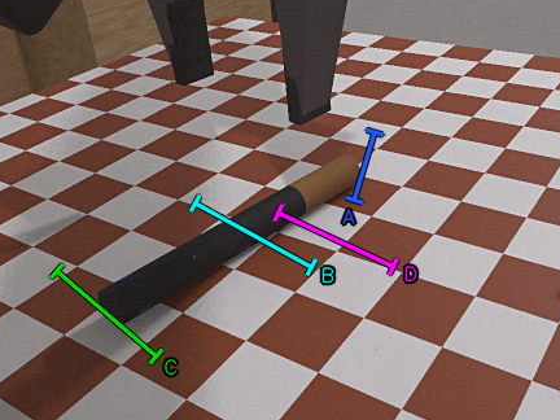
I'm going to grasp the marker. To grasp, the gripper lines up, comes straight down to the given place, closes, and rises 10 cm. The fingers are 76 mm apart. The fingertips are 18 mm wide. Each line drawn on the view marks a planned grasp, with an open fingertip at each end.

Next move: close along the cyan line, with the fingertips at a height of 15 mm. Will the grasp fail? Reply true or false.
true
